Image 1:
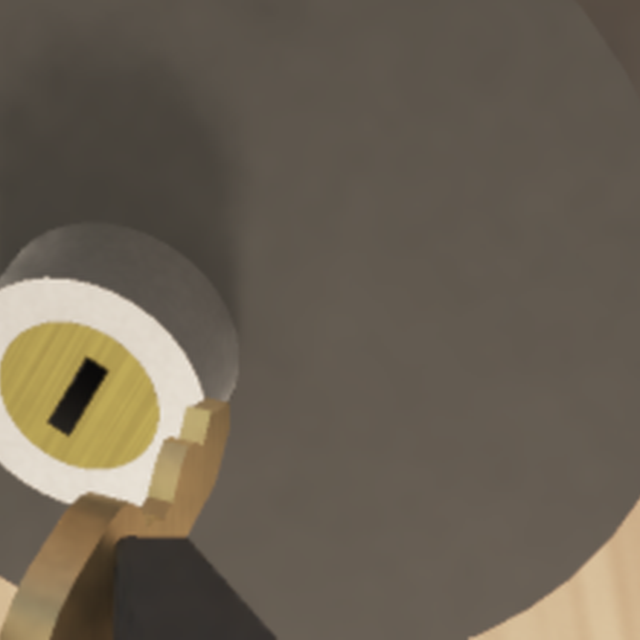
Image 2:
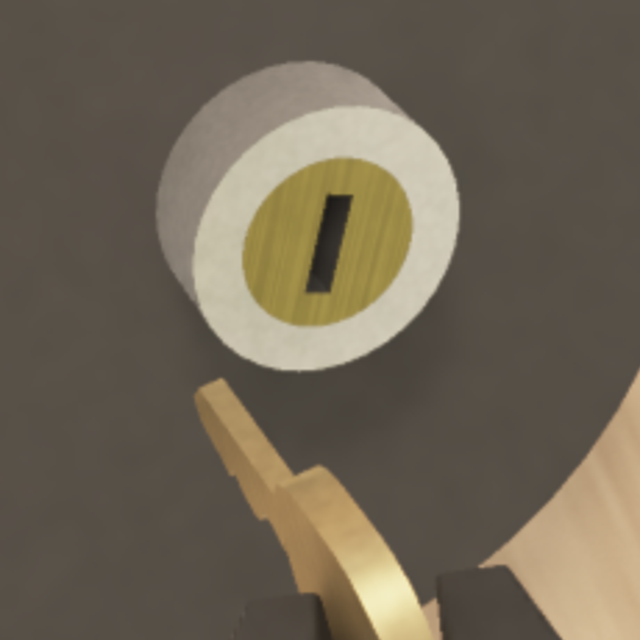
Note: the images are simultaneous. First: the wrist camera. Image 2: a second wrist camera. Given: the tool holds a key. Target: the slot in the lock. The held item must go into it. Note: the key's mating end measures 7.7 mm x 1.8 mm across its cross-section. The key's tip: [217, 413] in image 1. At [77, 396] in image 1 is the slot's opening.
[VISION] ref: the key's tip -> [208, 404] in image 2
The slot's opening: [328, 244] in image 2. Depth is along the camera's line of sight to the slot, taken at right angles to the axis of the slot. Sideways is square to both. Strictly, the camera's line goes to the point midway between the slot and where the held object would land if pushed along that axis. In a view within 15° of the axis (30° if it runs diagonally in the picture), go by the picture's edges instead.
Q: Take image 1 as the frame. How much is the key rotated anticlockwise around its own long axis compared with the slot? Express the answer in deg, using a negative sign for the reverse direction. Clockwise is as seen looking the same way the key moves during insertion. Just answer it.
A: 26
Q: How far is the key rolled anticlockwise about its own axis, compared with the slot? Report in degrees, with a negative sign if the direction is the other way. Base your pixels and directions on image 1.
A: 26
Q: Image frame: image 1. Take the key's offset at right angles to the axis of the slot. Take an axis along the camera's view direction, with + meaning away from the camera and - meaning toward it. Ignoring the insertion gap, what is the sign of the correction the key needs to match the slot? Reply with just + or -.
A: +
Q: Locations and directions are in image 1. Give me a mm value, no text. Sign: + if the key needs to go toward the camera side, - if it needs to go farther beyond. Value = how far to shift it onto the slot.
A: -10.1
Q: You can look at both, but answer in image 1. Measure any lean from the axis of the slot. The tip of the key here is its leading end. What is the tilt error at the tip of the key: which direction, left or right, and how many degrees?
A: Right, 2°
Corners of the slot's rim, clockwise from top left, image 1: [86, 354], [110, 370], [69, 437], [46, 422]
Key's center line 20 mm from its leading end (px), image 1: [117, 588]
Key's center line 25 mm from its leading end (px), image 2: [347, 601]
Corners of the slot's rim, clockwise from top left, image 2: [326, 193], [353, 194], [330, 293], [304, 293]
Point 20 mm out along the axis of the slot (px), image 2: [441, 375]
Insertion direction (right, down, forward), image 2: [-0.31, -0.59, 0.75]
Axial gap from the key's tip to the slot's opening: 5.3 mm
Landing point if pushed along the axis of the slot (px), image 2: [186, 369]
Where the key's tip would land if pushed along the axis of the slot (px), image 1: [238, 373]
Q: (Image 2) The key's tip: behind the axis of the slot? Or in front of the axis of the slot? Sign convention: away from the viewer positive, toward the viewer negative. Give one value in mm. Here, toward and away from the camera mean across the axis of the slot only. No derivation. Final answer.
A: 1.1
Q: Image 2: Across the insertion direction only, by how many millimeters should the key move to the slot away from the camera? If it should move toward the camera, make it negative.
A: -1.1 mm
